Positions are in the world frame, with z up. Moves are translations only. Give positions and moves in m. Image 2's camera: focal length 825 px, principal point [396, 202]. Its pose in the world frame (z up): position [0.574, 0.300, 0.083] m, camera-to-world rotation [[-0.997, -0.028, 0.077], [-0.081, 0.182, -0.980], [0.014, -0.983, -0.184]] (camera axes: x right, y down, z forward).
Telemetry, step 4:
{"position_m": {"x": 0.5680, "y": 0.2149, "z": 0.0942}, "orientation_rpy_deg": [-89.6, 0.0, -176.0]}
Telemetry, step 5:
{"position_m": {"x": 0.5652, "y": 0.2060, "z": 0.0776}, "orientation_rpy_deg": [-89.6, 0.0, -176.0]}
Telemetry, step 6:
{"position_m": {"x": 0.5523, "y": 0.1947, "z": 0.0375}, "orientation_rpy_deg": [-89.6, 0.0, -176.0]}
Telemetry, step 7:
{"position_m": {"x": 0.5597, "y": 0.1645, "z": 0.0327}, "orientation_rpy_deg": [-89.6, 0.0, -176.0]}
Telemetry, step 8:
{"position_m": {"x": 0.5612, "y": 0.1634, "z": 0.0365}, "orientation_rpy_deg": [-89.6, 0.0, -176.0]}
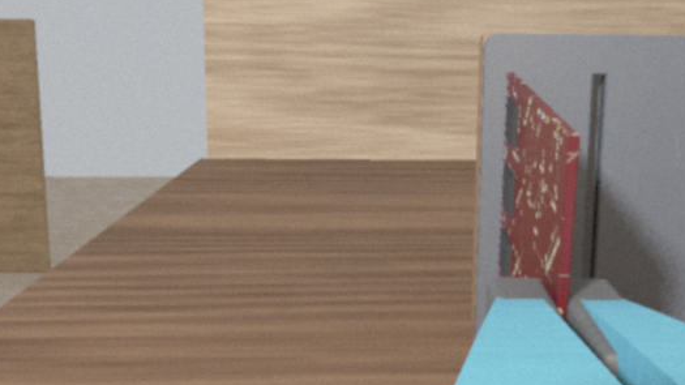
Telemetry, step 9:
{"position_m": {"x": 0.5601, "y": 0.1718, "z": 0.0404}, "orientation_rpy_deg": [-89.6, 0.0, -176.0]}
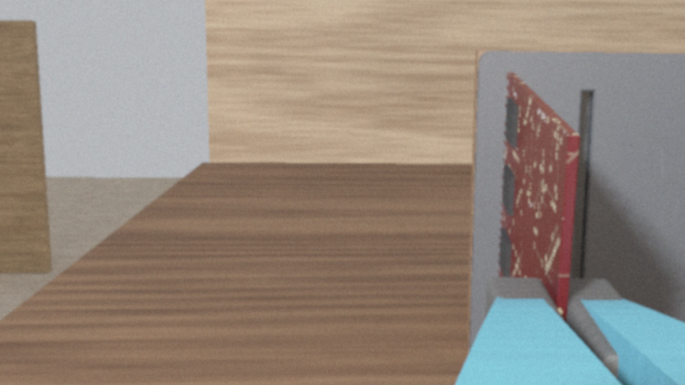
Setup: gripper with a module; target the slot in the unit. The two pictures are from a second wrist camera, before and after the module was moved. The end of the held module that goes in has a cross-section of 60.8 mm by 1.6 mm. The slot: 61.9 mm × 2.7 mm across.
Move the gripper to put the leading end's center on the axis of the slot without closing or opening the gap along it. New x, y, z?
{"x": 0.5411, "y": 0.1718, "z": 0.0353}

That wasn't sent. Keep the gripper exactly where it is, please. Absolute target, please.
{"x": 0.5601, "y": 0.1718, "z": 0.0404}

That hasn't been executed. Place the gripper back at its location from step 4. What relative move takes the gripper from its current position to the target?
{"x": 0.0079, "y": 0.0431, "z": 0.0538}
